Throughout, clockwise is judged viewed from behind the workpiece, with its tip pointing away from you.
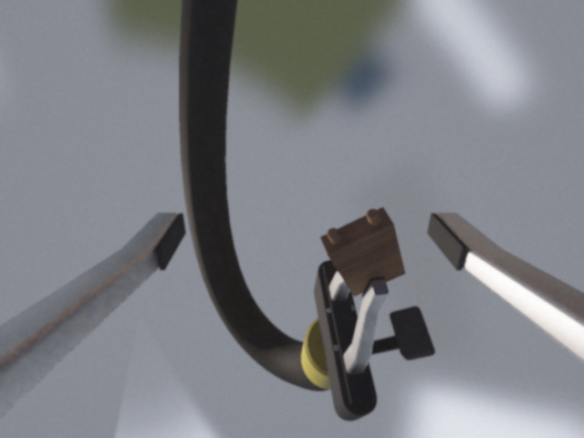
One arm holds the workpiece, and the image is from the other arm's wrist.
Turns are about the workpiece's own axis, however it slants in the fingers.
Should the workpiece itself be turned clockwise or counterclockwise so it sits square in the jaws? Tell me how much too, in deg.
10° counterclockwise
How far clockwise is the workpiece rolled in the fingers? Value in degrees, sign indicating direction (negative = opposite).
10
